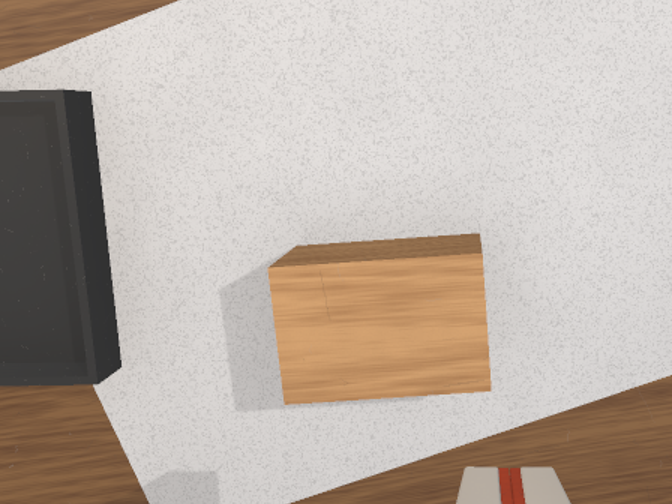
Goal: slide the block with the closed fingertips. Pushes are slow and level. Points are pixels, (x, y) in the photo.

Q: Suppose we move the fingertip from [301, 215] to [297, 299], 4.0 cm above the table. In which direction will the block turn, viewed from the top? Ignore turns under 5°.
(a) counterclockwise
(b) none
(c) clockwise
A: a
